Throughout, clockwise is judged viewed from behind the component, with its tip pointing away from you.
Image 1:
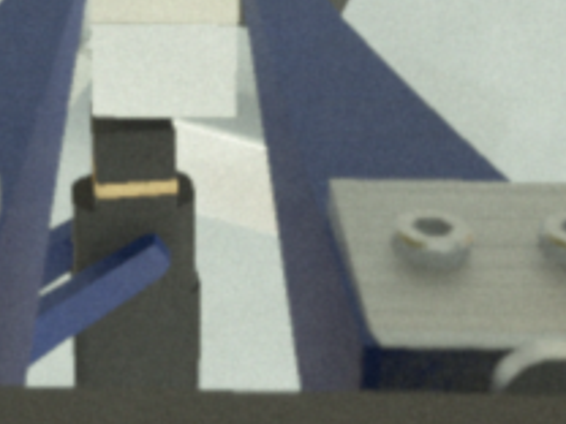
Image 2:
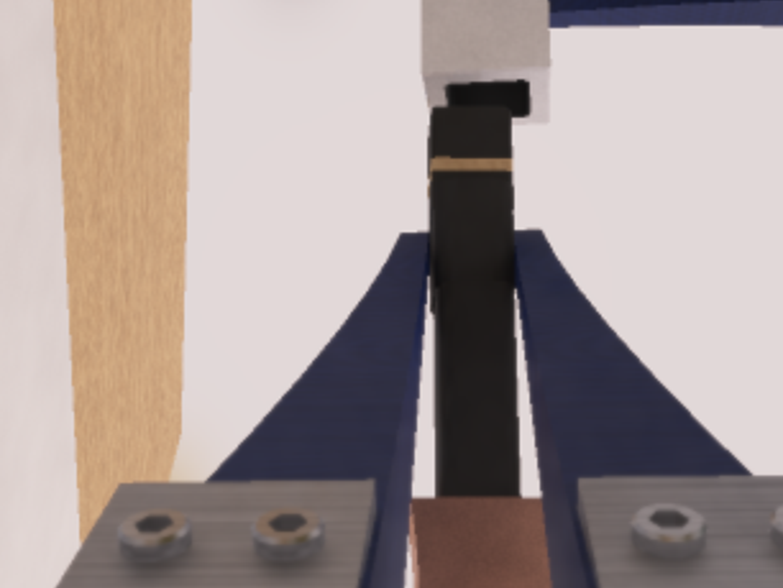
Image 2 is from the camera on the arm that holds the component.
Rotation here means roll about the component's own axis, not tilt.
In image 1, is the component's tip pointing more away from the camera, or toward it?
toward
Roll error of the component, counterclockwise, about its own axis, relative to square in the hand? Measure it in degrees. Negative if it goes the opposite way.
-5
